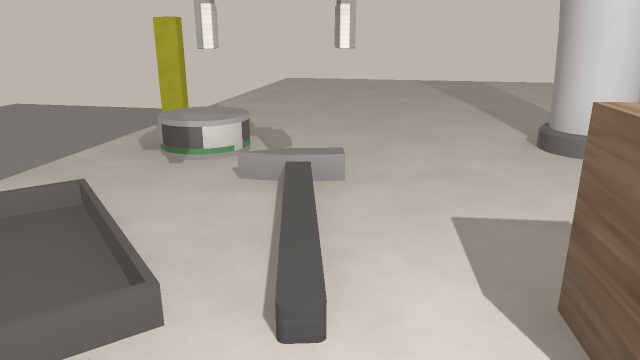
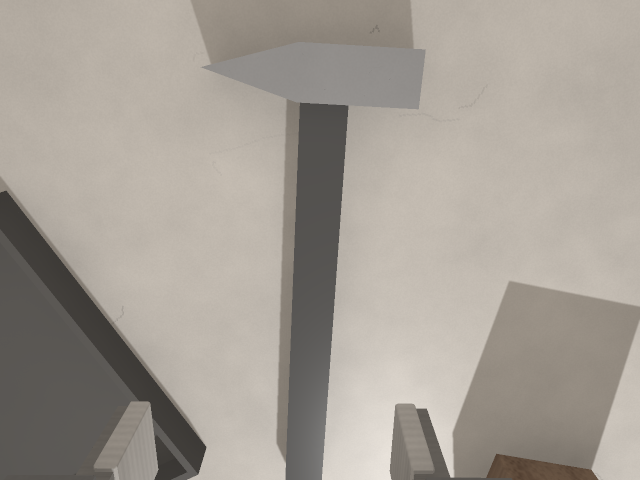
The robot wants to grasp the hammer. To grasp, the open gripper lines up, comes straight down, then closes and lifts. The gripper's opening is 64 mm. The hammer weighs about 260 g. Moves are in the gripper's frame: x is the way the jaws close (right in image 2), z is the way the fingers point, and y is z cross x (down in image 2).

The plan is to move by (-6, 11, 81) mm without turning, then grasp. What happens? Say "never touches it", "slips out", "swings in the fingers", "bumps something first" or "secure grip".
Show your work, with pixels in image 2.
Open fingertips: (203, 323) and (347, 325)
Their height above the table: 20 mm
Way in: clear.
Between the pads: nothing. They close 5 mm short of it.
Answer: never touches it
